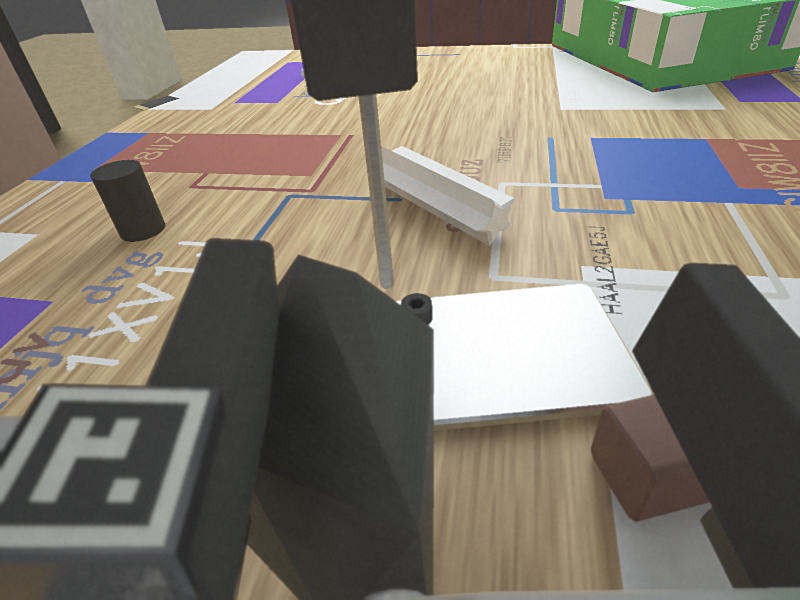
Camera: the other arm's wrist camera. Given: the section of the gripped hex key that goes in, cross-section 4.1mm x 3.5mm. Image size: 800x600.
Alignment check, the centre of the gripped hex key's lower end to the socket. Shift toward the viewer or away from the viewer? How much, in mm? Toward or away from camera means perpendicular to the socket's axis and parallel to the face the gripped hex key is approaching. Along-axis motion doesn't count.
0.3 mm away
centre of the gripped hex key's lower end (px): (387, 285)
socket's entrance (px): (416, 303)
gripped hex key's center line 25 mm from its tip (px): (379, 210)
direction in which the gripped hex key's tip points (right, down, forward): [0.07, 0.77, 0.63]
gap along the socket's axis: 7.8 mm
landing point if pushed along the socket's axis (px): (389, 306)
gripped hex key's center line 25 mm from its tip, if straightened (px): (379, 210)
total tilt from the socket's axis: 0°
